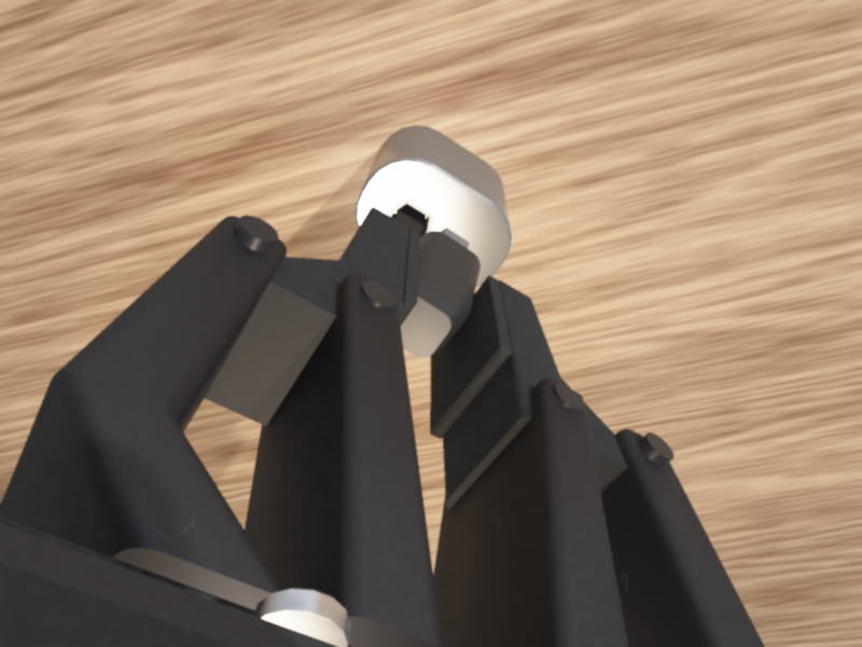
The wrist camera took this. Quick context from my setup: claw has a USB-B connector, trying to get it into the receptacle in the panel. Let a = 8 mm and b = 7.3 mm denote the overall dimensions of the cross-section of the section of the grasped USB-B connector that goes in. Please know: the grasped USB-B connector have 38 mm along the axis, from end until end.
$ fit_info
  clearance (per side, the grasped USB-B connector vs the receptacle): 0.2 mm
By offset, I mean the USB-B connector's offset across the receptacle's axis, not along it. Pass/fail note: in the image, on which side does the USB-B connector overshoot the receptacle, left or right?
Right

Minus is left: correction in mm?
-8.9 mm

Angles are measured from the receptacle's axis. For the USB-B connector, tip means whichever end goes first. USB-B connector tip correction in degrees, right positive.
-6

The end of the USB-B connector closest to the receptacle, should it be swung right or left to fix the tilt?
It should be swung left.

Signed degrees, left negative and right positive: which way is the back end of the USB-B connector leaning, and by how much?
-6°

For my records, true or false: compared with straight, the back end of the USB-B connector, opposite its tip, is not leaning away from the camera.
True

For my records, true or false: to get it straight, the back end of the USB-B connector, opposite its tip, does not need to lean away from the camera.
False
